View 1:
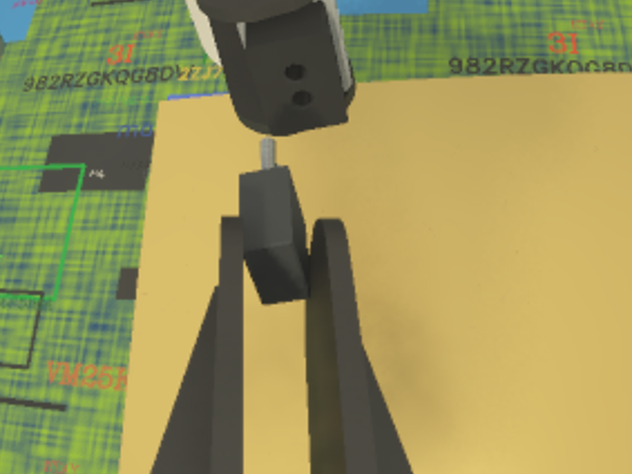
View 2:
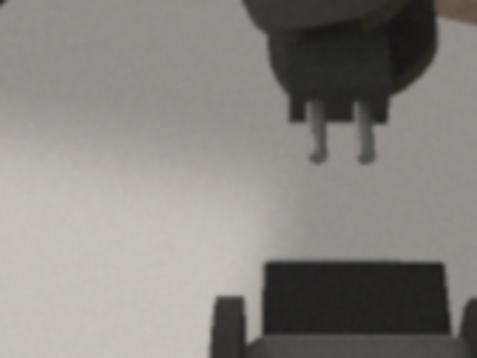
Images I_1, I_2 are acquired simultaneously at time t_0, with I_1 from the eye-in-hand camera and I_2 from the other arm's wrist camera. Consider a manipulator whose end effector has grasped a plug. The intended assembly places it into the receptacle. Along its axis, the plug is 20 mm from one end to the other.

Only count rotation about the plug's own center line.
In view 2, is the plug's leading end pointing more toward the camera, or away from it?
Toward
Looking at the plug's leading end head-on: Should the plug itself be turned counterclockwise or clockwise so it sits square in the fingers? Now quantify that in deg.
17° counterclockwise
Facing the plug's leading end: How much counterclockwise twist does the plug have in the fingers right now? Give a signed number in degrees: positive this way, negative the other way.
-17
